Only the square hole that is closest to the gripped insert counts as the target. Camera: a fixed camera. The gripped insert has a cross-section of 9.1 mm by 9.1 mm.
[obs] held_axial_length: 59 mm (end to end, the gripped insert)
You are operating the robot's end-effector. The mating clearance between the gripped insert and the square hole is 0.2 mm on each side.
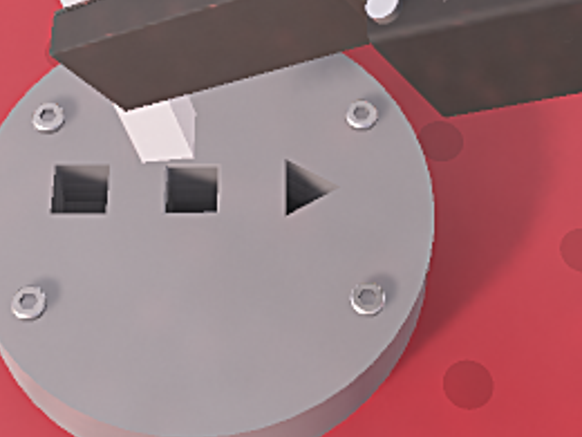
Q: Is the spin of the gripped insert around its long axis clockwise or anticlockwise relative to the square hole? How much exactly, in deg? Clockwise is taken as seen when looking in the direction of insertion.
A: 0 degrees
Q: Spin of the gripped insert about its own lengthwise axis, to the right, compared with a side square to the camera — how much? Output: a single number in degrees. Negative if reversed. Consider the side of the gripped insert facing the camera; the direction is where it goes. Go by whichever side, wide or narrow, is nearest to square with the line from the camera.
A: -24
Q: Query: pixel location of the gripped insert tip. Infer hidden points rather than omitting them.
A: x=169, y=138
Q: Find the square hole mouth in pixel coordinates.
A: x=192, y=188
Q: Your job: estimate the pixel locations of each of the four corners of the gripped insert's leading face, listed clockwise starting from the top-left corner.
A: x=146, y=118, x=195, y=113, x=193, y=158, x=143, y=162
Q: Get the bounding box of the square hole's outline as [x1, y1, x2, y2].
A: [165, 165, 218, 211]
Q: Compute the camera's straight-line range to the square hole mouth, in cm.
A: 29.2 cm
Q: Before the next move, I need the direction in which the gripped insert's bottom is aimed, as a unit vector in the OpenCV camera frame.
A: [0.15, 0.60, 0.79]
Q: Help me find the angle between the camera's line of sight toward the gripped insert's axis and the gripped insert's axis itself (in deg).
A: 34 degrees
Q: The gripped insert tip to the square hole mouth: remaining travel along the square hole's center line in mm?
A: 19.1 mm
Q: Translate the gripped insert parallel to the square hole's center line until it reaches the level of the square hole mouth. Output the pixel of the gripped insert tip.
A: x=176, y=188
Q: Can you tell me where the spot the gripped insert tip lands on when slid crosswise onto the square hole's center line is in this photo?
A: x=185, y=137
